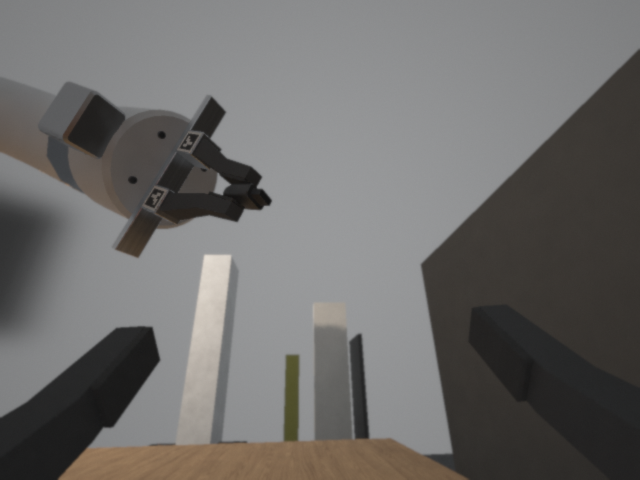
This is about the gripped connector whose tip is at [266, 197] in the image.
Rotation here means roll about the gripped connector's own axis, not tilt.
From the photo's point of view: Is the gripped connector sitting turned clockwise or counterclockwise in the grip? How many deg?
8° clockwise
